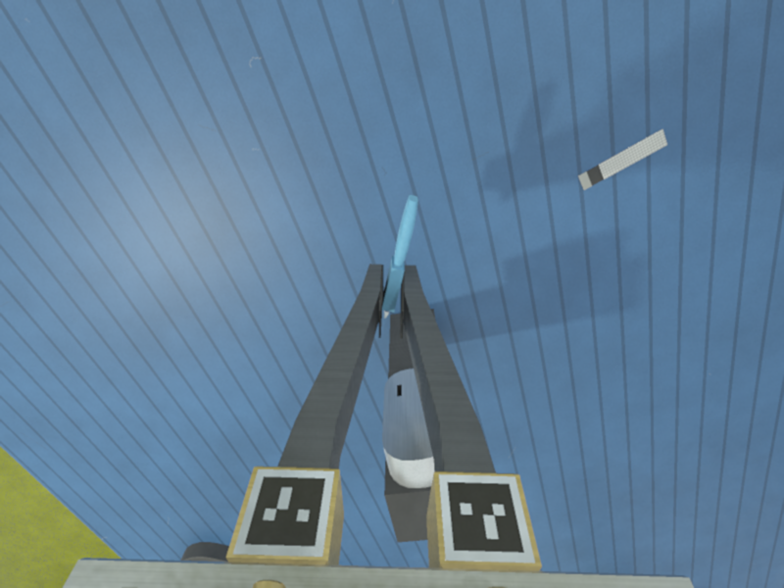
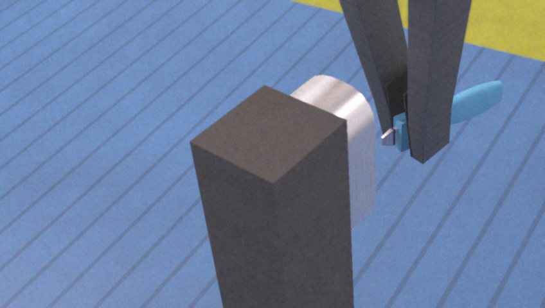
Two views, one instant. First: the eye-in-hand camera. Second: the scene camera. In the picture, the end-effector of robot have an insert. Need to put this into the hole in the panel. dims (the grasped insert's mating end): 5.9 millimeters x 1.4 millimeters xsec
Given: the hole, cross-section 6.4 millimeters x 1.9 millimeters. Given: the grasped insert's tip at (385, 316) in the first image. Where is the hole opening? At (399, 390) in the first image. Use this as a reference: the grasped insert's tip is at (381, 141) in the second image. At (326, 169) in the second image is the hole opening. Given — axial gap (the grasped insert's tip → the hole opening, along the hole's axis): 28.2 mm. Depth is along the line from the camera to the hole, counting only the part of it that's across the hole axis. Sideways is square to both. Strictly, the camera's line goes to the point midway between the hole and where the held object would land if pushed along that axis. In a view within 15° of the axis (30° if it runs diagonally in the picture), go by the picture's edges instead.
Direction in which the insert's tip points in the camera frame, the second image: [-0.88, 0.36, -0.31]
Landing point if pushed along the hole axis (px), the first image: (397, 374)
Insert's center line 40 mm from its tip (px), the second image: (486, 96)
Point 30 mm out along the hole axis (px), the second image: (387, 114)
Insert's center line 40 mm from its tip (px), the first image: (409, 214)
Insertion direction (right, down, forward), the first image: [0.17, 0.87, 0.46]

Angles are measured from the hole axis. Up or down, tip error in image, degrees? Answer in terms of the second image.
Up 17.7°

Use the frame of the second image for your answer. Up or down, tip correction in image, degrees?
Down 17.7°

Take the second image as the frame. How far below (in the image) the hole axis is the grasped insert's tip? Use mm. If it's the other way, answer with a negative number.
5

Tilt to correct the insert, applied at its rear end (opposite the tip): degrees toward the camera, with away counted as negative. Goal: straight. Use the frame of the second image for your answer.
-12.9°

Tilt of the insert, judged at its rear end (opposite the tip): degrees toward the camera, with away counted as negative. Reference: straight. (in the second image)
12.9°
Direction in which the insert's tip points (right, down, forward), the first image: [-0.21, 0.86, 0.46]
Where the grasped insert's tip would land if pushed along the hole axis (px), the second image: (326, 193)

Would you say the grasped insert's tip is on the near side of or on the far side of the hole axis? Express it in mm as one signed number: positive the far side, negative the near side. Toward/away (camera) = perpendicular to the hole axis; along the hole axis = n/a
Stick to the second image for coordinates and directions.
8

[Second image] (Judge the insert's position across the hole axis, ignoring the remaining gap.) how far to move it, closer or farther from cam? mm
closer, 8 mm
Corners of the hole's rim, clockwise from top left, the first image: (397, 385), (401, 384), (401, 395), (396, 396)
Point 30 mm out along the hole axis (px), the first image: (385, 325)

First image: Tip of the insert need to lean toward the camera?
Yes

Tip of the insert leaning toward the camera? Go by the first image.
No
